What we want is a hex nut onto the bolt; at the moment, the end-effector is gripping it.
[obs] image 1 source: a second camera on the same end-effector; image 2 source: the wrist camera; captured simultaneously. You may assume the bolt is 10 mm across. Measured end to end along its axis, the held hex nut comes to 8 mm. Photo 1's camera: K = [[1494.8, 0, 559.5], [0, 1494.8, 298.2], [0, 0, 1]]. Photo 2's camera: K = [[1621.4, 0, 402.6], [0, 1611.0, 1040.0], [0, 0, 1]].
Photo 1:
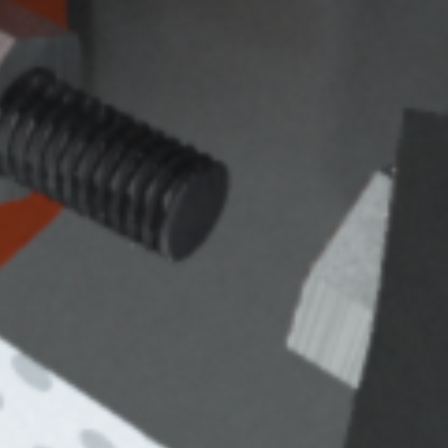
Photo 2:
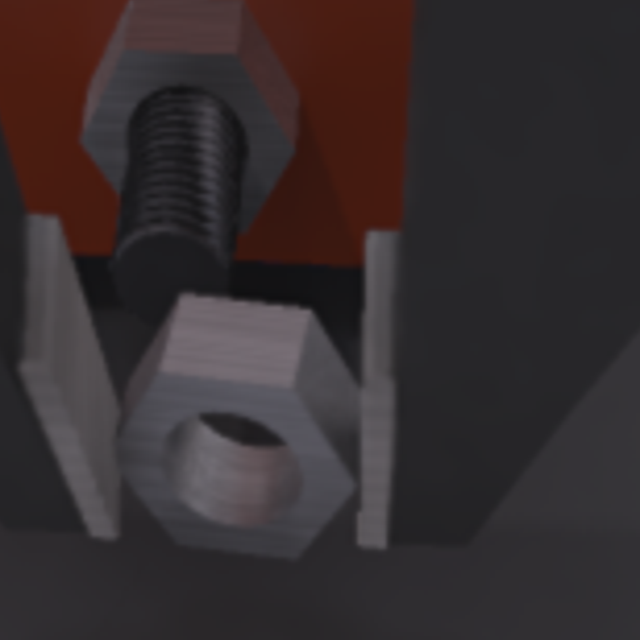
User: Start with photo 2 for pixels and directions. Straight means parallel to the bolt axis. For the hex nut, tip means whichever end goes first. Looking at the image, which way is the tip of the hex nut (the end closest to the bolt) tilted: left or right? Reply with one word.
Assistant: right
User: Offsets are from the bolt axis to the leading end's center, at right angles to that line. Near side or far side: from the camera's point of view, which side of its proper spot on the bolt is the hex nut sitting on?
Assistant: Near side
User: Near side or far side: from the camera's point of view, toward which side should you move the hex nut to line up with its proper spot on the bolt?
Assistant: Far side
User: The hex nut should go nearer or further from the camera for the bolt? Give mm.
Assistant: Further, 3.1 mm.
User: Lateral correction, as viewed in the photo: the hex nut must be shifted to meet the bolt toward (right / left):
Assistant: Left
